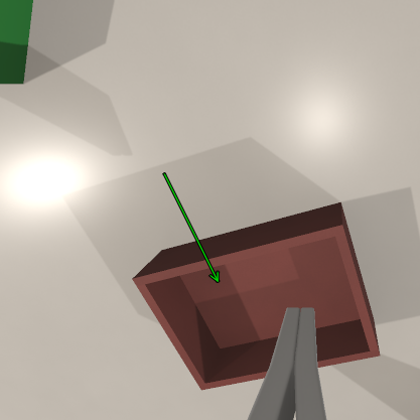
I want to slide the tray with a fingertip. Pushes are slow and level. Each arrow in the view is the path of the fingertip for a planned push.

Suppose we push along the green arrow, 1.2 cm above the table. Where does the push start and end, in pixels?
From [164, 173] to [217, 280]

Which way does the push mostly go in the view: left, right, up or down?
down

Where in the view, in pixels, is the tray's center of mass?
[268, 296]

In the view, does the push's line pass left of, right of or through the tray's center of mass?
Left of it

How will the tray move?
It slides, and turns counterclockwise by about 20° (seen from above).
